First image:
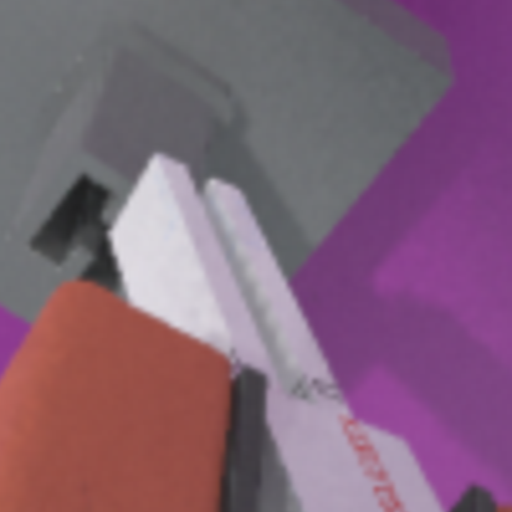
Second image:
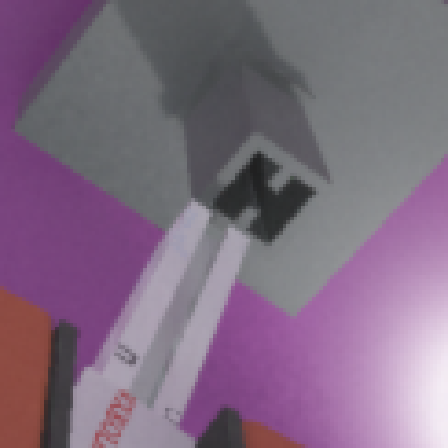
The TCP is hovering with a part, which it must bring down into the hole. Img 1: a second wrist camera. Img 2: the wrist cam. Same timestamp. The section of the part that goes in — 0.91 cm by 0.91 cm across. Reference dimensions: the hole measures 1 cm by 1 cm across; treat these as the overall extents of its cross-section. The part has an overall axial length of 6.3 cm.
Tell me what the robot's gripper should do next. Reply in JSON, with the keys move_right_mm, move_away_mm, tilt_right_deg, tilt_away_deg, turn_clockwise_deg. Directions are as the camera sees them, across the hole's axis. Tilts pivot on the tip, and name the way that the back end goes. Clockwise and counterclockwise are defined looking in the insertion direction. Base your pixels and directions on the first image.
{"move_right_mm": -6.4, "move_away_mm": 6.7, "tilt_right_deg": -15, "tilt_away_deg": 4, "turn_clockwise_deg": 5}
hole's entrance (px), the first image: (97,238)
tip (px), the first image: (174,210)
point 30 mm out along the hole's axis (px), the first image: (46,407)
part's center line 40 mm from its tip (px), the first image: (268,447)
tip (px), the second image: (203,242)
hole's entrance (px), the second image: (263,199)
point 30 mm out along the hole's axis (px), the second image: (292,317)
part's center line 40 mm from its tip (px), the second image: (122,417)
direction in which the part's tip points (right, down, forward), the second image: [0.30, -0.39, 0.87]
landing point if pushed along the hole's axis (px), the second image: (201,230)
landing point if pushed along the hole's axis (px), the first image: (177,194)

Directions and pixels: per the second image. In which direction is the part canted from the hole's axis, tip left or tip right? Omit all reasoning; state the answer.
right

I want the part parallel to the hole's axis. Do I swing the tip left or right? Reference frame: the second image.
left
